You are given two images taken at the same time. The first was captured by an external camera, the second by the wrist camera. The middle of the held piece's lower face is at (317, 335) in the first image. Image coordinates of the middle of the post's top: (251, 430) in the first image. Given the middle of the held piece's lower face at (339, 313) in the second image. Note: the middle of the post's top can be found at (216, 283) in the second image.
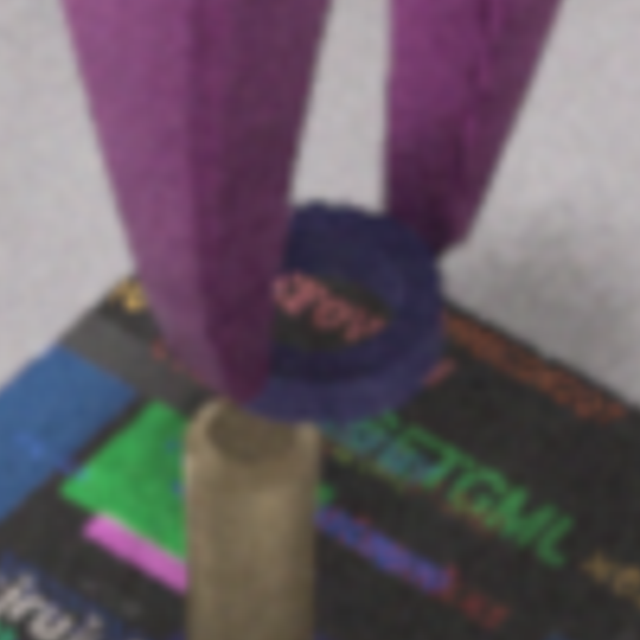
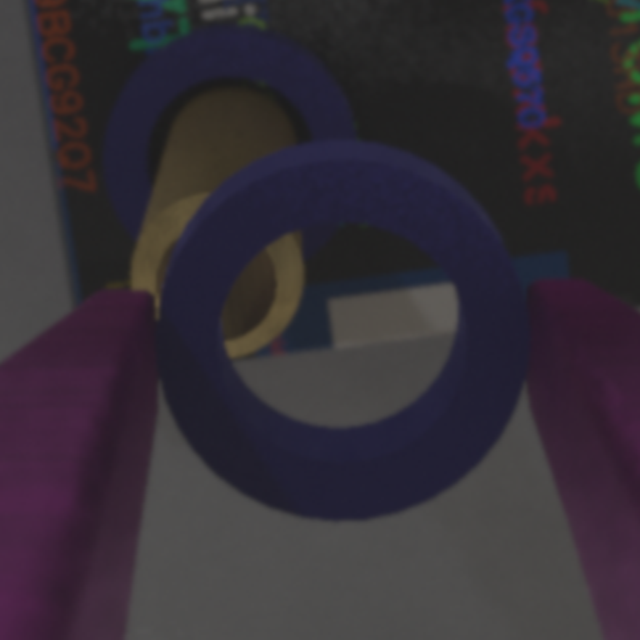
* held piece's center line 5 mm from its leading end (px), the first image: (318, 301)
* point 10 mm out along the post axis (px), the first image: (252, 362)
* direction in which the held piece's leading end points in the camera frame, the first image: [-0.04, 0.73, 0.68]
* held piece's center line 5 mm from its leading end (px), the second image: (341, 335)
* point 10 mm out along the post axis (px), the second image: (211, 324)
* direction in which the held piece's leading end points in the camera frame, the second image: [0.00, -0.14, 0.99]
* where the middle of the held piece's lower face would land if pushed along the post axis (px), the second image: (335, 284)
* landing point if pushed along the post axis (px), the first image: (316, 385)

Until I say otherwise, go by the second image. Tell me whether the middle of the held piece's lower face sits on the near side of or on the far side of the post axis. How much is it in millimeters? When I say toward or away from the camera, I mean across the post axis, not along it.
0.1 mm to the far side

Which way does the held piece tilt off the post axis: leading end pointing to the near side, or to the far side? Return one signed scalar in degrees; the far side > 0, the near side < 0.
0

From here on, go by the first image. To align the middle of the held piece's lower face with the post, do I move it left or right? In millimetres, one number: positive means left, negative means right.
6.5
